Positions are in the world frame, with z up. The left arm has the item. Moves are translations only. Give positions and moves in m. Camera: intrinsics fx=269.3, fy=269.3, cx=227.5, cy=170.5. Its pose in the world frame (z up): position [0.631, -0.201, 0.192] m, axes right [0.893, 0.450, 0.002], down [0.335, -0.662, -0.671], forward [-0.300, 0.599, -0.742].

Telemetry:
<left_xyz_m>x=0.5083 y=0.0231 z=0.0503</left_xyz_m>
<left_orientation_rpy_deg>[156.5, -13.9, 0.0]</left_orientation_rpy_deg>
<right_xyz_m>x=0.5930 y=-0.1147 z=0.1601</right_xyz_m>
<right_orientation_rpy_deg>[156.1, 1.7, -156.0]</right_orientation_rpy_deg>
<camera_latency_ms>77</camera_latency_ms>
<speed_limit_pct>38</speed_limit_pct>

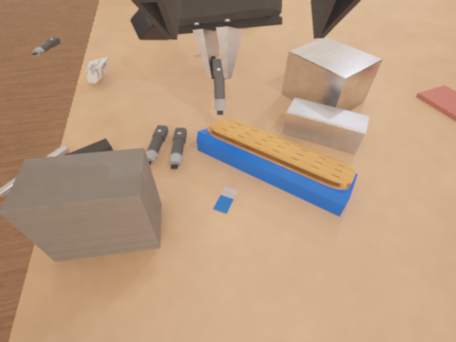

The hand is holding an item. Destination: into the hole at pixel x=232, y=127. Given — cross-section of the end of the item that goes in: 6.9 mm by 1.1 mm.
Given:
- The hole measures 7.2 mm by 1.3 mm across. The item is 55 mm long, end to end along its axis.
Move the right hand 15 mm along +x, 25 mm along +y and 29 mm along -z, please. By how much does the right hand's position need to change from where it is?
x=0.0150 y=0.0250 z=-0.0290
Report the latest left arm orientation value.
[156.5, -13.9, 0.0]
